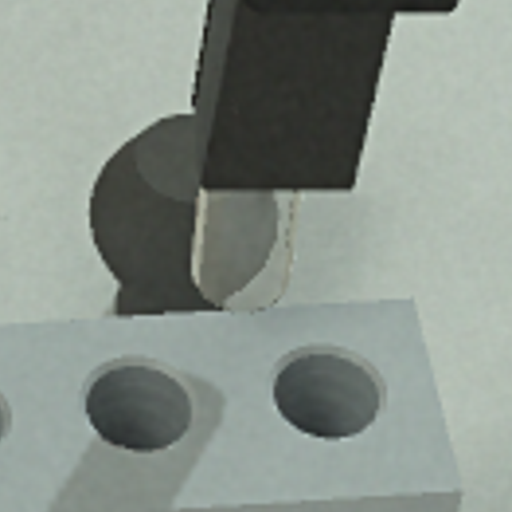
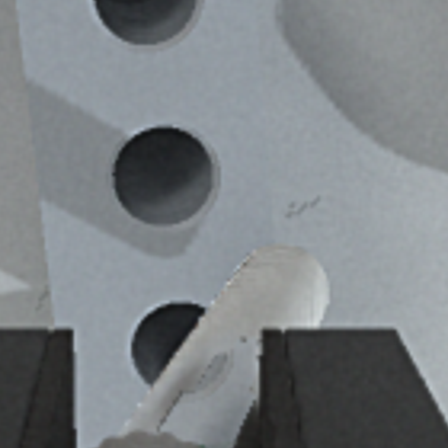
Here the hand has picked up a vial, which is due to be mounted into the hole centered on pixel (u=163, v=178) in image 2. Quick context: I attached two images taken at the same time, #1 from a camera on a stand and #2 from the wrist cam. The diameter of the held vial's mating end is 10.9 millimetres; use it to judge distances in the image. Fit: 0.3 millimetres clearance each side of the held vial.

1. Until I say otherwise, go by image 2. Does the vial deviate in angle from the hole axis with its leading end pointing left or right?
right

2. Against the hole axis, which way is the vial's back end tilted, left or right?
left

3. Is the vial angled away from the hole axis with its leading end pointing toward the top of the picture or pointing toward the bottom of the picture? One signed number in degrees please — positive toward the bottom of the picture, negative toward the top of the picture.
4

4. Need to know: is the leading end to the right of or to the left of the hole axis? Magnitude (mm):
right, 13 mm

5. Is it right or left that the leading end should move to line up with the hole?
left

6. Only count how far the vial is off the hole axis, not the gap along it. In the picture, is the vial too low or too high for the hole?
It's too low in the picture.

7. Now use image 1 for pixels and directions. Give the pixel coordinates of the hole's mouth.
(139, 403)

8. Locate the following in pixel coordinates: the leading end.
(241, 271)

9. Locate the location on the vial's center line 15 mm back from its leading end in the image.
(248, 211)

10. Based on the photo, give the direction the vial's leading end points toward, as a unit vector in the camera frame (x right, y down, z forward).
[0.09, 0.50, 0.86]

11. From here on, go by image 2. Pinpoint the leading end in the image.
(281, 290)

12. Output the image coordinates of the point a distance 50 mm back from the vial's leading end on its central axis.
(218, 403)

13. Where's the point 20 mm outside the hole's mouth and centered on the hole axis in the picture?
(176, 218)

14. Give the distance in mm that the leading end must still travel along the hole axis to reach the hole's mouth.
7 mm

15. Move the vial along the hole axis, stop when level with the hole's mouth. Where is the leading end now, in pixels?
(273, 273)

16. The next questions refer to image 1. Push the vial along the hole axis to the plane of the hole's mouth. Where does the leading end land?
(234, 312)

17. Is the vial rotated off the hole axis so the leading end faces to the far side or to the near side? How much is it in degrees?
far side, 14°

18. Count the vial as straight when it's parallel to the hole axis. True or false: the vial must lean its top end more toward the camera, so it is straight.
False
